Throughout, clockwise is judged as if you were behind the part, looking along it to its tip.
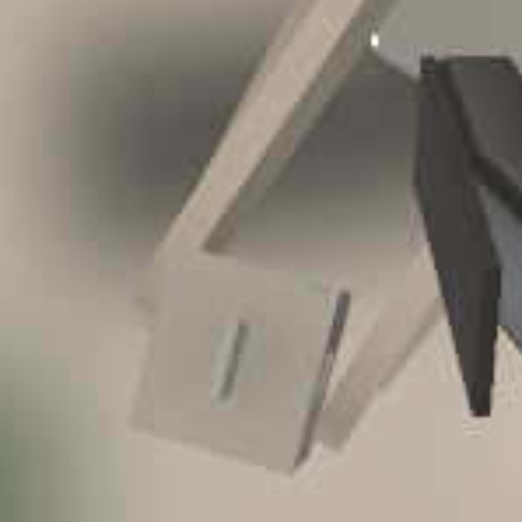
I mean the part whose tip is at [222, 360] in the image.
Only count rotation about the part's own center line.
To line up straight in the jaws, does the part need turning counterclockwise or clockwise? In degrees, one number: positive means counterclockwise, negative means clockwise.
+17

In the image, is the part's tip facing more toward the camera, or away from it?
toward

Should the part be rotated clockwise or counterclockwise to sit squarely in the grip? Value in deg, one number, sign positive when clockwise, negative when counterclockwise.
-17
